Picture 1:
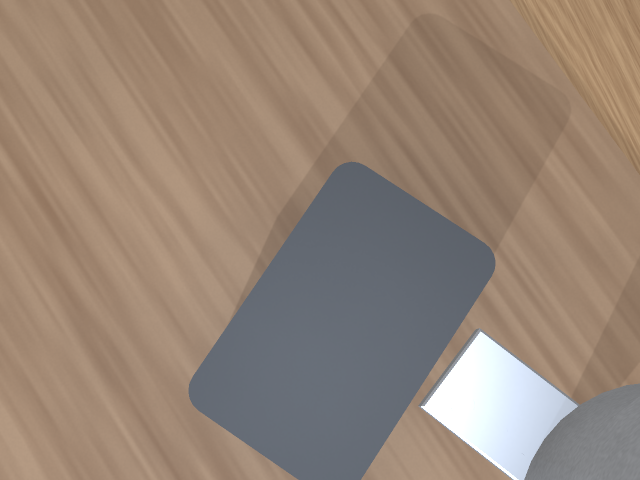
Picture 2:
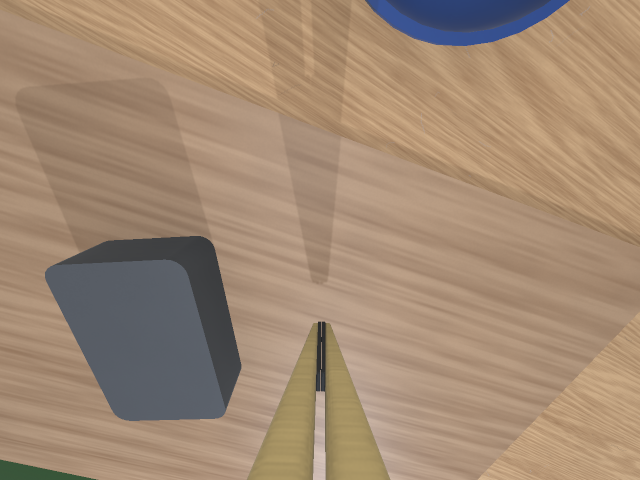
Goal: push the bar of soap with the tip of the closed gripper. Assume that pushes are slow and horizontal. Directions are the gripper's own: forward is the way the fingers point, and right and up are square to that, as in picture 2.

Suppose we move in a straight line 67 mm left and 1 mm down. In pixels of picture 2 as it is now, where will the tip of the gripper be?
(182, 329)

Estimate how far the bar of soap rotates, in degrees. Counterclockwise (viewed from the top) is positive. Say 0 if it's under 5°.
0

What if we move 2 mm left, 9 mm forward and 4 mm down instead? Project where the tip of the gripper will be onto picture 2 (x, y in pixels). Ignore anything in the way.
(318, 323)

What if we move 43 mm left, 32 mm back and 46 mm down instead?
(218, 466)
